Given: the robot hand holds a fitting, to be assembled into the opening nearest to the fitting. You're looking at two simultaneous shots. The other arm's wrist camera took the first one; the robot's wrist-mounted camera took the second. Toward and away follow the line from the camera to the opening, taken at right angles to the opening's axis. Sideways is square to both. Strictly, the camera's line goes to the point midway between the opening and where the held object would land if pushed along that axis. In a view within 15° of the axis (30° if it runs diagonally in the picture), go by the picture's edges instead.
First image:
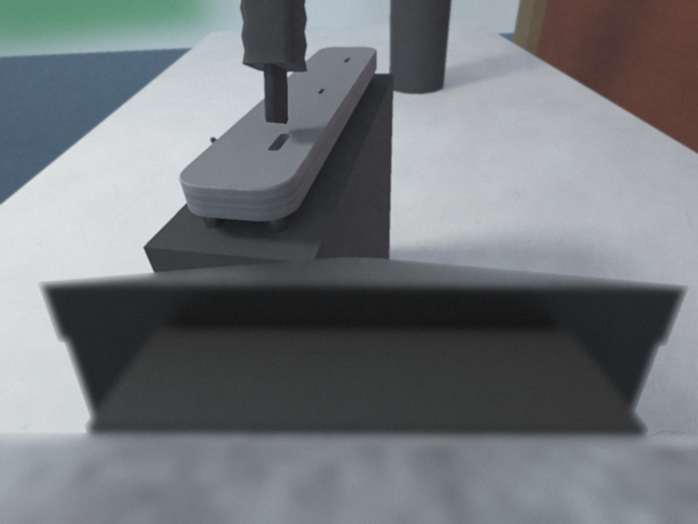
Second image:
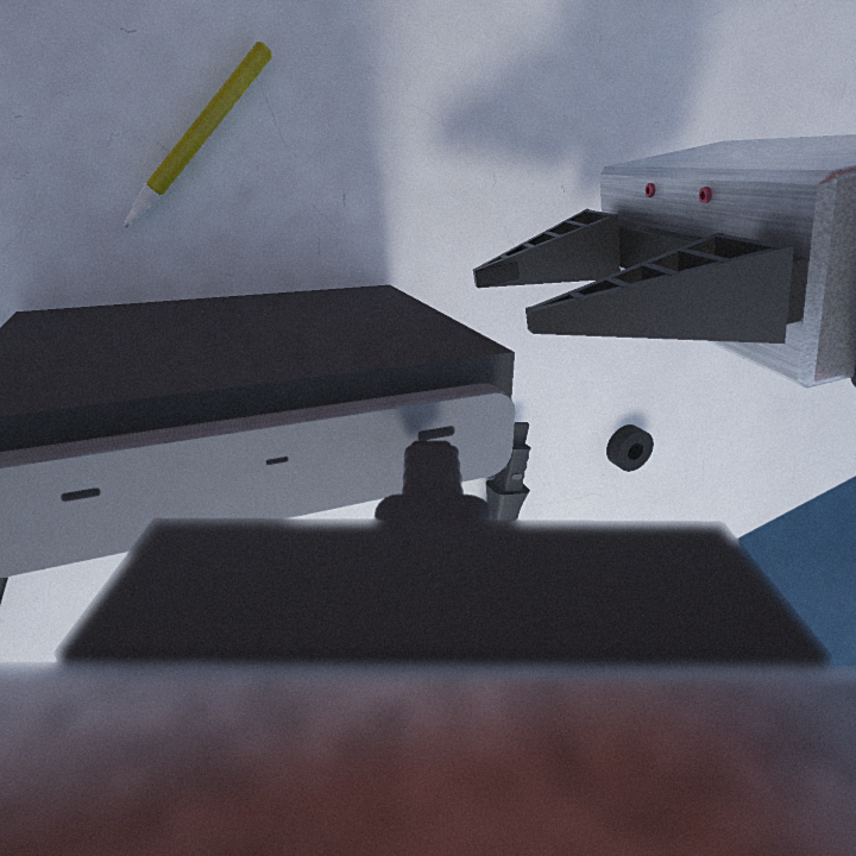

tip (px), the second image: (431, 444)
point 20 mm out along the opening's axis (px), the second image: (468, 465)
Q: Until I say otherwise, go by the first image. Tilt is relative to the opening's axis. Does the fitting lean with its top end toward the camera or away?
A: away
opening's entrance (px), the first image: (279, 141)
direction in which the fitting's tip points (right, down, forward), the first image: [-0.03, 0.96, 0.27]
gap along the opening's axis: 3.7 mm
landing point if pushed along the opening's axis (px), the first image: (279, 136)
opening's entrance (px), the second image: (436, 433)
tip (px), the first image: (277, 122)
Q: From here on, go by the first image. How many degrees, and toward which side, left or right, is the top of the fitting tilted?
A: 7.6 degrees, right
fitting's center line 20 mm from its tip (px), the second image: (431, 482)
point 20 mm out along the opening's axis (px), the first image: (267, 57)
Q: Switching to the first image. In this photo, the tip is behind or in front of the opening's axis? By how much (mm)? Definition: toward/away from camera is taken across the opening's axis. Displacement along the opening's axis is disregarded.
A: 3.4 mm behind
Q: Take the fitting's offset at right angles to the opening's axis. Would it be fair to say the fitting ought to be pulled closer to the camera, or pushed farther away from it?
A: pulled
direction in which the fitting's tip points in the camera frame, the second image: [0.00, -0.42, 0.91]
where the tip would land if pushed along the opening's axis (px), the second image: (425, 439)
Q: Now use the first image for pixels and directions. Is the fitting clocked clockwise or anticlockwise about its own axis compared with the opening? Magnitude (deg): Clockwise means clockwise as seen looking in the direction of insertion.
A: 0.0°
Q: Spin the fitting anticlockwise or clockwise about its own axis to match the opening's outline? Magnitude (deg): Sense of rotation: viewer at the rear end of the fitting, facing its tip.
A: 0.0°
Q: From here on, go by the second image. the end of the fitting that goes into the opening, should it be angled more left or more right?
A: left
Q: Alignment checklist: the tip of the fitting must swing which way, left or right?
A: left
